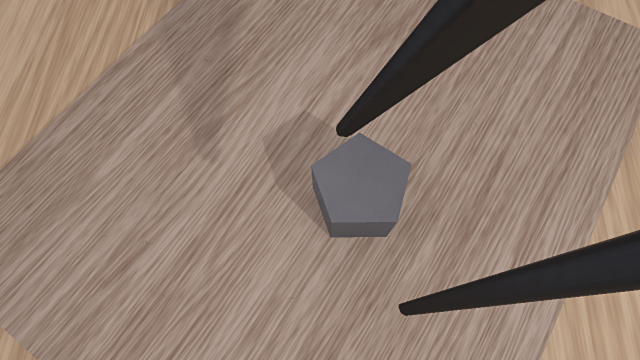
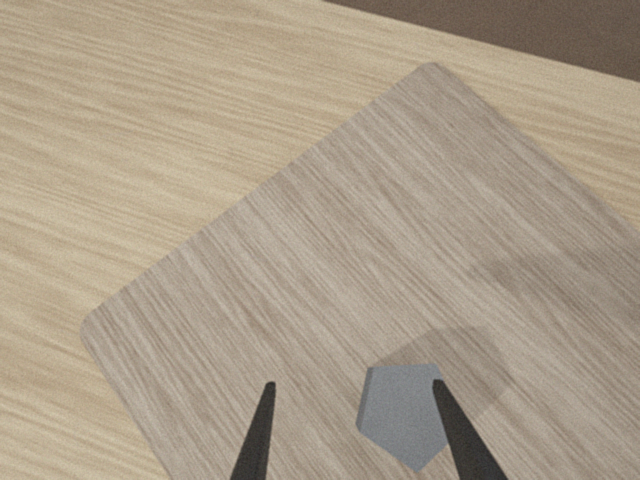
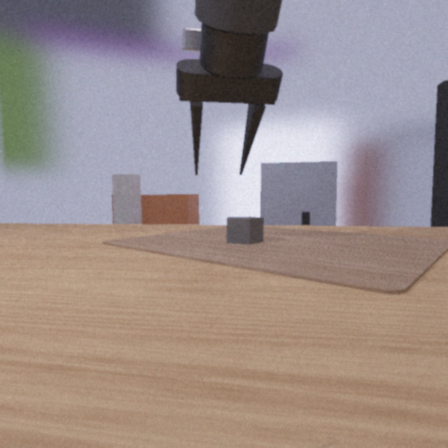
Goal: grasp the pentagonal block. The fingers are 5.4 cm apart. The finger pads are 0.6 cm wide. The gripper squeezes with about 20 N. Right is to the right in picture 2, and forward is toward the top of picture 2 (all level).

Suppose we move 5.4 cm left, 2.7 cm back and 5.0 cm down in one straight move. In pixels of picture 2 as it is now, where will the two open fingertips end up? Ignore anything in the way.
[164, 448] and [286, 446]

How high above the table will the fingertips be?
3.6 cm

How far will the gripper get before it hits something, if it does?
All the way

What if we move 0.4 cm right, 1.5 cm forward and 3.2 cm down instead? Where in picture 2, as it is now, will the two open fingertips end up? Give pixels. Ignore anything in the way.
[295, 347] and [420, 345]

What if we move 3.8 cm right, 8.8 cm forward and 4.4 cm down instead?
[364, 202] and [468, 200]

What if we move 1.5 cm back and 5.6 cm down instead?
[288, 417] and [404, 415]
